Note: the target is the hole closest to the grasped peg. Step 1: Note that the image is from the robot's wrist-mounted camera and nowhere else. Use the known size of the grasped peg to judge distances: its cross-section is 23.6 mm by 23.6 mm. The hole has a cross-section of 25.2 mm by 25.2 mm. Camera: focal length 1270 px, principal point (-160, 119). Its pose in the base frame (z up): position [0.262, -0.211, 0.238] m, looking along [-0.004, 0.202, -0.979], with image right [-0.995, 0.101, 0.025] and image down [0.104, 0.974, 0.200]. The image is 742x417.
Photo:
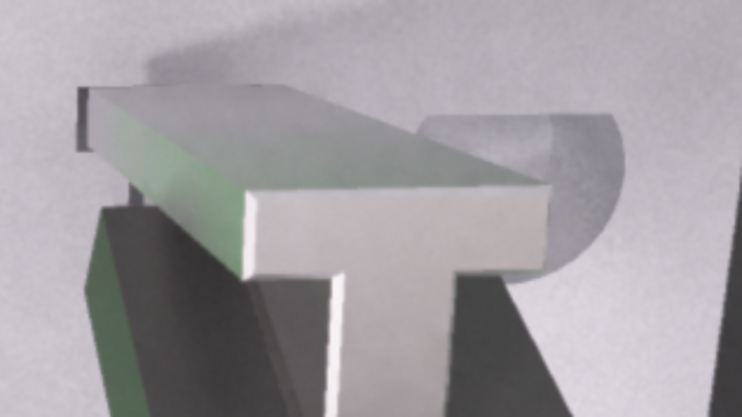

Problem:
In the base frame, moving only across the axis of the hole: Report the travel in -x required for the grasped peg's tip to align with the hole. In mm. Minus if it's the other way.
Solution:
1
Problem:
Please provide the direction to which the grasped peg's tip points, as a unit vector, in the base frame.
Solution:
[0.00, 0.04, -1.00]
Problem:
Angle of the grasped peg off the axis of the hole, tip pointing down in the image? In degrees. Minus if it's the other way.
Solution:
2
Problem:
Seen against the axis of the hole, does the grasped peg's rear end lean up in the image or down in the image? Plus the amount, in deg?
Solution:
Up, 2°
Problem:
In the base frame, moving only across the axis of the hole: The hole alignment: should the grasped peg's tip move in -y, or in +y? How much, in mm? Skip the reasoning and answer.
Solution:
+y, 2 mm
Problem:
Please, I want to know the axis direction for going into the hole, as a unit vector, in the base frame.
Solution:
[0.00, 0.00, -1.00]
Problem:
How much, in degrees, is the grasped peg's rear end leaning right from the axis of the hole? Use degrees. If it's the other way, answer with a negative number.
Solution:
0
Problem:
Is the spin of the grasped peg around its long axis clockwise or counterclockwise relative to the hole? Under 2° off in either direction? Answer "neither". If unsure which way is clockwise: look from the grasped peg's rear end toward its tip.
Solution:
neither
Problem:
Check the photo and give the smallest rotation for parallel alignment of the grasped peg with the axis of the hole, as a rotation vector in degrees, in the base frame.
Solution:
[-2, 0, 0]
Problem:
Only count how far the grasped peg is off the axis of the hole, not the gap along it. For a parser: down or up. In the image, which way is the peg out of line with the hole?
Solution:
up
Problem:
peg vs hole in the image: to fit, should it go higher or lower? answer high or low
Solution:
low
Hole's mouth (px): (172, 181)
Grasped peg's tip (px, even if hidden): (182, 181)
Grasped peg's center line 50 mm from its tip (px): (354, 309)
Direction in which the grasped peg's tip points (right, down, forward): [-0.02, -0.16, 0.99]
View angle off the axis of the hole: 21°
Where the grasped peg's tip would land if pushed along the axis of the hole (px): (163, 165)
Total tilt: 2°
